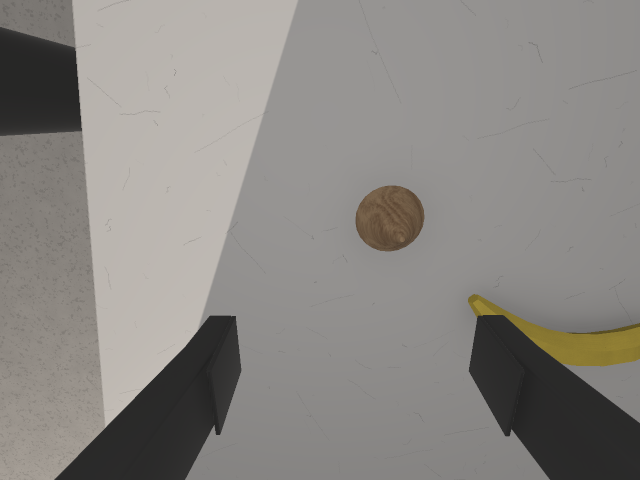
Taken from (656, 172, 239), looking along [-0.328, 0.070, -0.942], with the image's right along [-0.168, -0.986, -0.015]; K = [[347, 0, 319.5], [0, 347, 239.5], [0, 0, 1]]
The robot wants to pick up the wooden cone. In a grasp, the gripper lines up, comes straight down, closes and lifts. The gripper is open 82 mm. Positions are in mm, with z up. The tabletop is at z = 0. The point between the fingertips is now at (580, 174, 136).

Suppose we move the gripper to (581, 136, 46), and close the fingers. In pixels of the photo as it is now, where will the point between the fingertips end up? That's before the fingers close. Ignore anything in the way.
(407, 239)

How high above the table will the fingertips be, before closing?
46 mm

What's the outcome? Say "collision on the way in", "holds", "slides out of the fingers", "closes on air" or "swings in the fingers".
closes on air

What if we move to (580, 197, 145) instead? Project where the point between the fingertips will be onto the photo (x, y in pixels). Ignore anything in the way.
(288, 369)

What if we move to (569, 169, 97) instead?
(362, 309)

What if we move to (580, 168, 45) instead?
(353, 248)

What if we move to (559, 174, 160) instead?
(370, 448)

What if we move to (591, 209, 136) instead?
(250, 330)

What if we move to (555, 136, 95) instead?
(434, 323)

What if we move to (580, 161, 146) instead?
(396, 356)

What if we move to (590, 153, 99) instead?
(394, 266)
